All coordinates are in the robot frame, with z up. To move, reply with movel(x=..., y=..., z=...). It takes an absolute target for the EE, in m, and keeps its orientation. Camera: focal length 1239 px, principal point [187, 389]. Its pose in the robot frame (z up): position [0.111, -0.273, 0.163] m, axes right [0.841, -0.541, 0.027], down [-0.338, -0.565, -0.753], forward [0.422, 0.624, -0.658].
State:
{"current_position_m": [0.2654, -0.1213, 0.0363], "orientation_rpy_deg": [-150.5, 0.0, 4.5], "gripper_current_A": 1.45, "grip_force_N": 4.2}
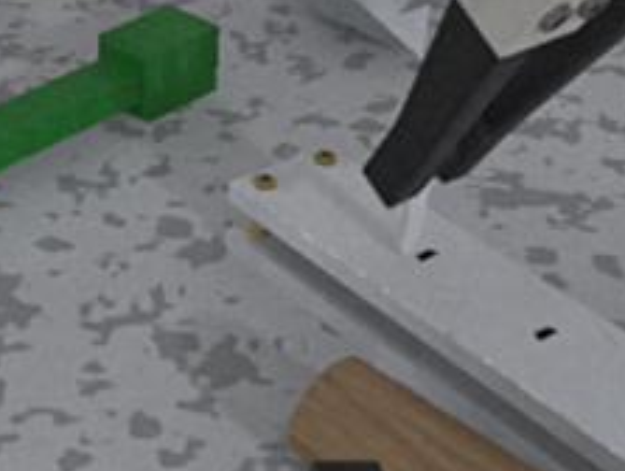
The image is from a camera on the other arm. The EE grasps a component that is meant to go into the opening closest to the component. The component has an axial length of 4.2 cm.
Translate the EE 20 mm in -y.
movel(x=0.2654, y=-0.1413, z=0.0363)
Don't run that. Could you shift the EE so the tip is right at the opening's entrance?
movel(x=0.2692, y=-0.1234, z=0.0357)
